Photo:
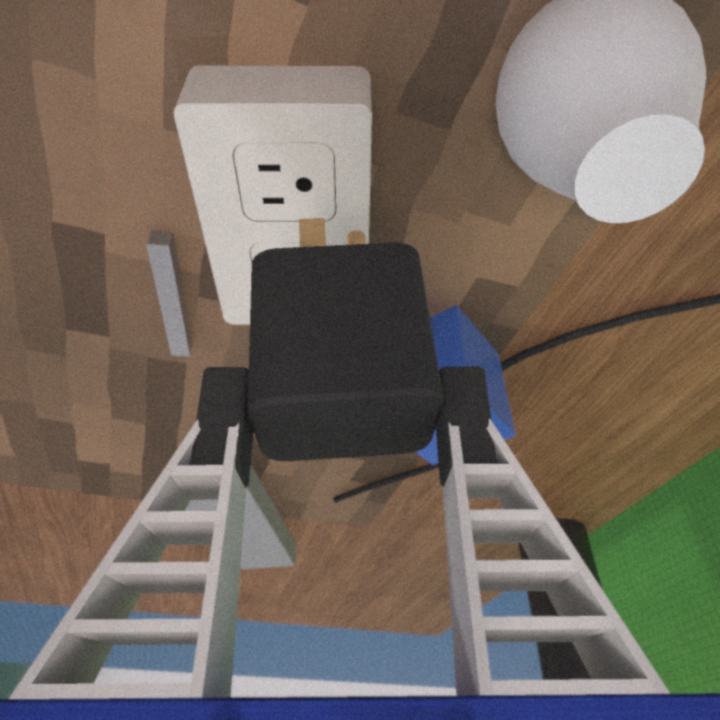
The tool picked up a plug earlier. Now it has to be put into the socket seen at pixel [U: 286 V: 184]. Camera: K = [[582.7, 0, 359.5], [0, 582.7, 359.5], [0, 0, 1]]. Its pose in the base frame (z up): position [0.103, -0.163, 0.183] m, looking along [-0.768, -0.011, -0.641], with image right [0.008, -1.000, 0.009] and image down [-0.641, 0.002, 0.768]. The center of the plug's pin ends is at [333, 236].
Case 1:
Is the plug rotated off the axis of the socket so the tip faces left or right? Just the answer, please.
Left
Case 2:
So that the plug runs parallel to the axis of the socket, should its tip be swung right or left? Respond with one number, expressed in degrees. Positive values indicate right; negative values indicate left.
+5
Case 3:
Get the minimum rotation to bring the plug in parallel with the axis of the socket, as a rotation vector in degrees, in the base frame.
[-4, 8, 0]
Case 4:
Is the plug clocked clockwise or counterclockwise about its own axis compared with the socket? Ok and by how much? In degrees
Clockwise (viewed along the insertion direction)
0°
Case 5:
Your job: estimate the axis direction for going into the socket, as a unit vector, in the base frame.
[0.00, 0.00, -1.00]
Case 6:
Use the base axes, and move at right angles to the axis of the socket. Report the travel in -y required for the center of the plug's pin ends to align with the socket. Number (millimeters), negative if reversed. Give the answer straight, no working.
-17
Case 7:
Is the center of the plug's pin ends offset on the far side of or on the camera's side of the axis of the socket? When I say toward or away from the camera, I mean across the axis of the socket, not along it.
Camera's side
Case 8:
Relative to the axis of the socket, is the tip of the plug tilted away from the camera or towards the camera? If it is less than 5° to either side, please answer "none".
Towards
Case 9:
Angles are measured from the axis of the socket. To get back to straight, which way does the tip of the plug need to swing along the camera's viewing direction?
Away from the camera
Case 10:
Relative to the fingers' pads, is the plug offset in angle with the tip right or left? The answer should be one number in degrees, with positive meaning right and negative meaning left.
-4
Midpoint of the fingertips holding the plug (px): [344, 381]
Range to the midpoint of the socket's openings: 20.7 cm
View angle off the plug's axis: 47°
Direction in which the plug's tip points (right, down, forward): [-0.08, -0.85, 0.52]
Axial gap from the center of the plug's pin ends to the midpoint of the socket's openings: 51 mm
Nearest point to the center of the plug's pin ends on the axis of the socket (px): [273, 289]
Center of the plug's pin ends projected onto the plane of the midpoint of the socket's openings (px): [336, 133]
